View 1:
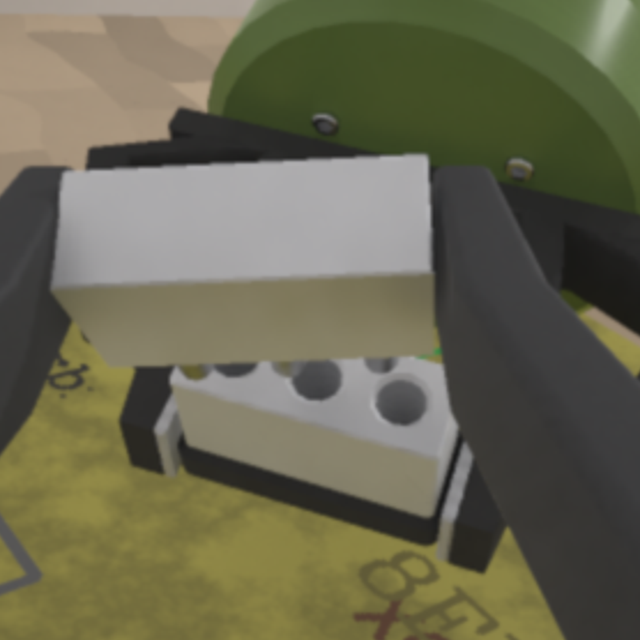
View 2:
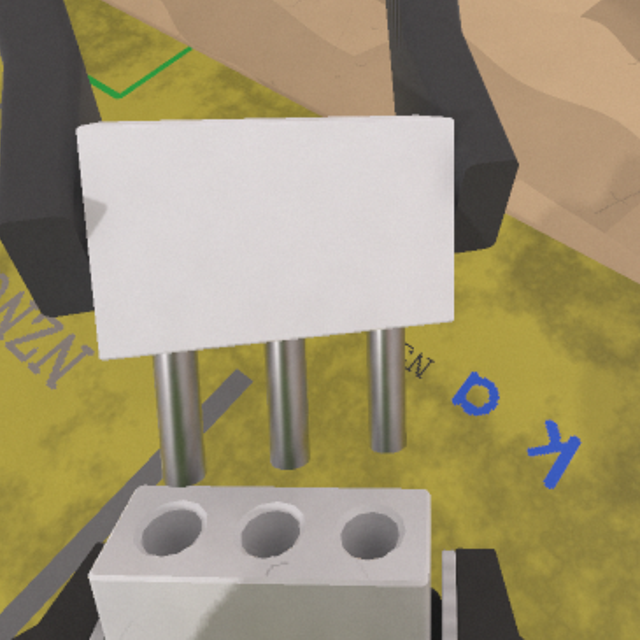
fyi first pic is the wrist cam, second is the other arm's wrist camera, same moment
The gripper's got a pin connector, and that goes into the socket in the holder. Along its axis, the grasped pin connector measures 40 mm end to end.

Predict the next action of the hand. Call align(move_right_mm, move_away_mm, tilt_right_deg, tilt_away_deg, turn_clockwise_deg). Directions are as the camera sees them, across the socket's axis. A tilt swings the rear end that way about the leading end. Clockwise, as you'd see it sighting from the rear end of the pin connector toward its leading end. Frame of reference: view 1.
align(3.6, 1.9, 4, 11, 18)
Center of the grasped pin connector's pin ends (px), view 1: [288, 360]
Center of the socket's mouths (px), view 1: [317, 376]
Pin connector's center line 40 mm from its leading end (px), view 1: [241, 220]
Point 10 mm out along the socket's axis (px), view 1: [314, 336]
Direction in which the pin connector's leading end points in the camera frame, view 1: [0.08, 0.44, 0.90]
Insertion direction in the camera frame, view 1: [0.02, 0.61, 0.79]
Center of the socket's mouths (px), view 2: [269, 529]
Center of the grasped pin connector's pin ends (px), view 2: [290, 459]
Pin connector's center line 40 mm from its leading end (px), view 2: [273, 121]
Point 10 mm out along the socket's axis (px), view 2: [261, 463]
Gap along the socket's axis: 7.8 mm
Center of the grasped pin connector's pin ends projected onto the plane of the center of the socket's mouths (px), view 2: [295, 508]
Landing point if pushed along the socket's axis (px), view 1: [291, 390]
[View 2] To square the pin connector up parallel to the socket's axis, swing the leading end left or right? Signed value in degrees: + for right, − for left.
3
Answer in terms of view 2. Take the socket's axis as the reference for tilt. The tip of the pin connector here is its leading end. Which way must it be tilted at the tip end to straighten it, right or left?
right
